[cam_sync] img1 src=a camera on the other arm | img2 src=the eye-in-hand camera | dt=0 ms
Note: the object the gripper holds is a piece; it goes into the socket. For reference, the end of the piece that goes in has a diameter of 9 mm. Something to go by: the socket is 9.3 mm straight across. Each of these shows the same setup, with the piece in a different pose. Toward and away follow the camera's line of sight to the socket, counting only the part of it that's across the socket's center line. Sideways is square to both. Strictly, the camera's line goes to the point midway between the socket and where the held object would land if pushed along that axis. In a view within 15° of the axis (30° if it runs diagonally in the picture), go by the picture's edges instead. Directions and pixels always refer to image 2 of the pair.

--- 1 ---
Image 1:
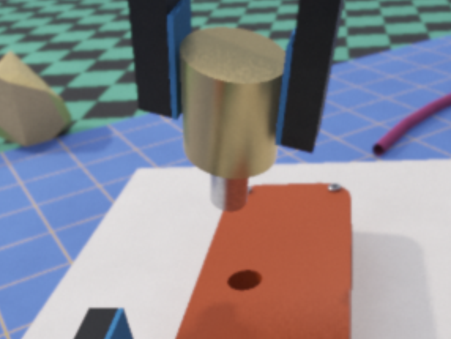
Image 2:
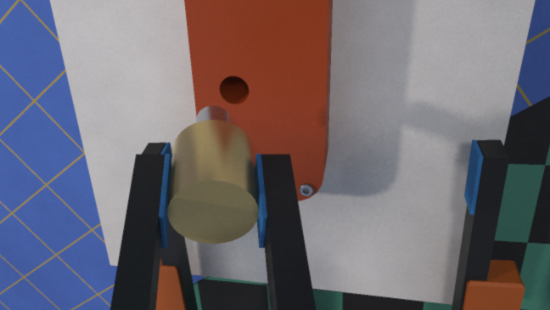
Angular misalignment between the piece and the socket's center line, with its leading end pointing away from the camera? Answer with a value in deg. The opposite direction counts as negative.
-3

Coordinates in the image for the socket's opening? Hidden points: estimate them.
(234, 90)

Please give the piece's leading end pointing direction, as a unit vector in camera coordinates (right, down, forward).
[0.00, -0.66, 0.75]

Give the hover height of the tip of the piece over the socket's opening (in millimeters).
22.9

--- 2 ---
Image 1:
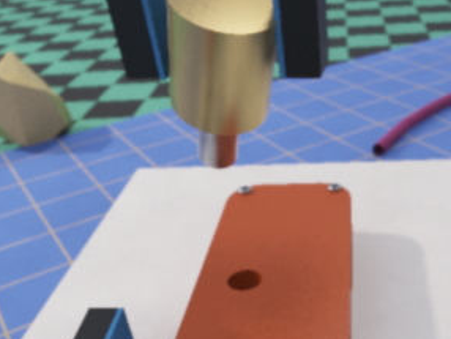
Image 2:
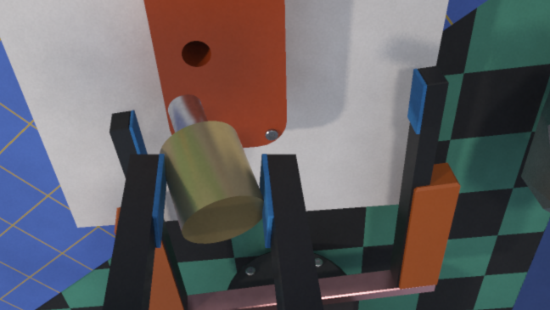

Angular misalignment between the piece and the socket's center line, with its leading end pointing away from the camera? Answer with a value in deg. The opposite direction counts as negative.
-13

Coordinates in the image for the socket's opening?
(196, 54)

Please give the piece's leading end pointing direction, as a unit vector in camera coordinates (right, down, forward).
[-0.29, -0.80, 0.53]

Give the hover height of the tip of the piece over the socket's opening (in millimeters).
32.7
